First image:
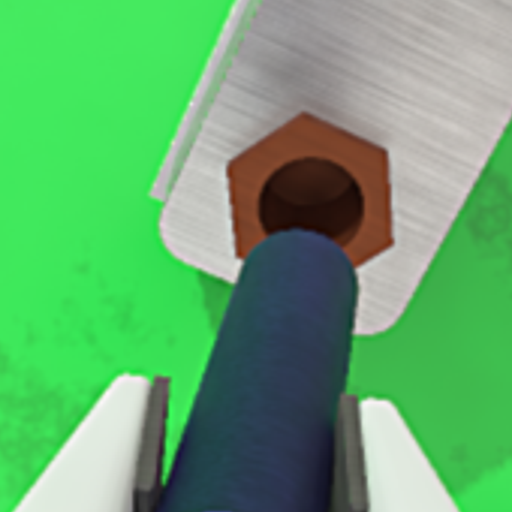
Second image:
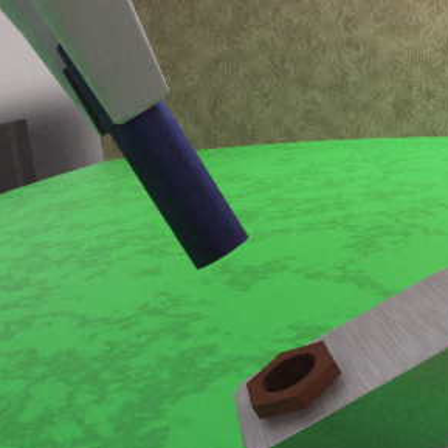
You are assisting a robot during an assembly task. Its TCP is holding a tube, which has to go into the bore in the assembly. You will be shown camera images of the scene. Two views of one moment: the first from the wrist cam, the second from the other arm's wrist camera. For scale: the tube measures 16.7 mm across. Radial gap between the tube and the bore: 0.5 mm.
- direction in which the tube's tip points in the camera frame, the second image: [0.50, 0.79, 0.35]
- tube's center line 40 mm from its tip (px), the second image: (143, 127)
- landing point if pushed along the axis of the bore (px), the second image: (290, 365)
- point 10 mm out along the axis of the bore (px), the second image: (271, 345)
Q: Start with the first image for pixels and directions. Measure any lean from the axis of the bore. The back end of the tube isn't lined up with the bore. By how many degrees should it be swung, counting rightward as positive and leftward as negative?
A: +6°
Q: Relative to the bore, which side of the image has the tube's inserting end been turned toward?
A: Right
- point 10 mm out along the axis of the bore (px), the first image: (312, 229)
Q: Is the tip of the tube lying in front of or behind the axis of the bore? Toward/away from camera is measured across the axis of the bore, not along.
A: in front
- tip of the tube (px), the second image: (222, 252)
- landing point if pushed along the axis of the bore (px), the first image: (296, 193)
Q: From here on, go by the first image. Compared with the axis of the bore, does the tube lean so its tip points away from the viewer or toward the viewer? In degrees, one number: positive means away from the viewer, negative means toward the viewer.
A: 1
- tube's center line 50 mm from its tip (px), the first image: (252, 474)
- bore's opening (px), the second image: (288, 372)
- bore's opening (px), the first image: (311, 208)
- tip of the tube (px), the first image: (298, 288)
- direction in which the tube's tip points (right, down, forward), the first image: [0.10, -0.49, 0.87]
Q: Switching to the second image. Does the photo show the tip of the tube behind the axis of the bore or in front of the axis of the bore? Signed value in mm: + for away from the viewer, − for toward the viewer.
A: 3.1
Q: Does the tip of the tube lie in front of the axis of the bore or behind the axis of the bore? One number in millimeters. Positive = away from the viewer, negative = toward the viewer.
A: 3.1
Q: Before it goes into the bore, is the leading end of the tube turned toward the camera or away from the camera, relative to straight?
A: toward
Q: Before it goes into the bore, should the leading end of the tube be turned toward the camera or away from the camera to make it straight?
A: away
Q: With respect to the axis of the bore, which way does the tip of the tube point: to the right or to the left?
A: right
